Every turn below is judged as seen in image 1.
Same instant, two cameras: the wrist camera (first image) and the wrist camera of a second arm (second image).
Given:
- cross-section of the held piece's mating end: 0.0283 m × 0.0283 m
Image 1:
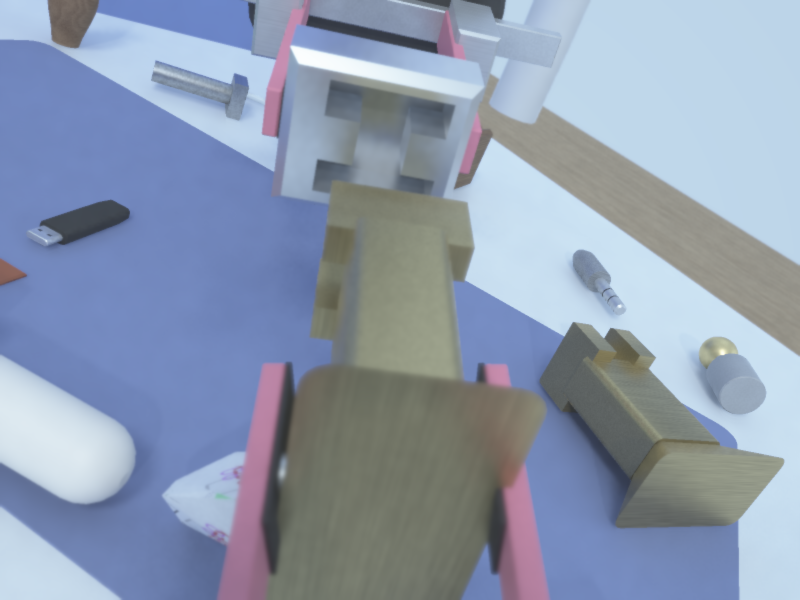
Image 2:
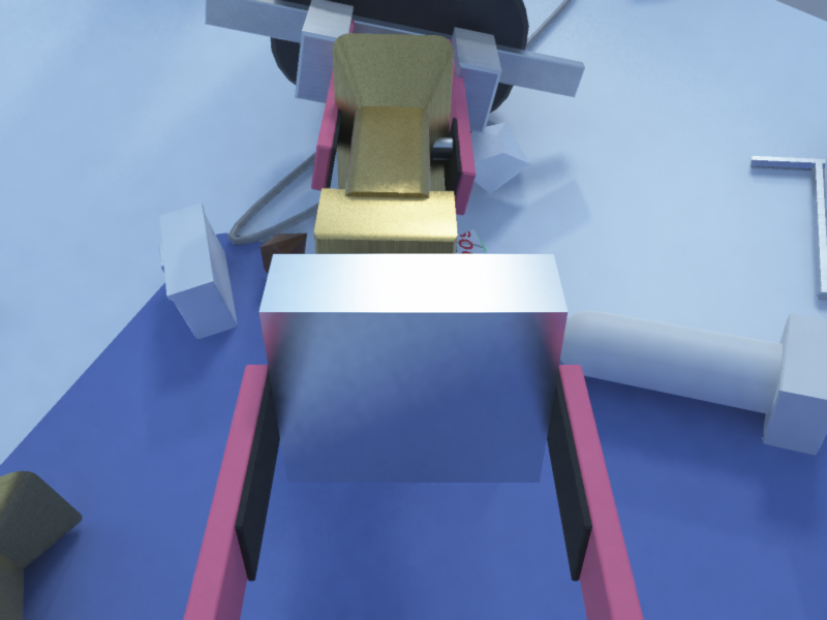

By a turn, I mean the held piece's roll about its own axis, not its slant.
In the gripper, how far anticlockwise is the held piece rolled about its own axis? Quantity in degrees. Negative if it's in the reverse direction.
-10.1
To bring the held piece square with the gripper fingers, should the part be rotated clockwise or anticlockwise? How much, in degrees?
anticlockwise, 10.1°
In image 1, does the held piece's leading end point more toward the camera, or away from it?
away
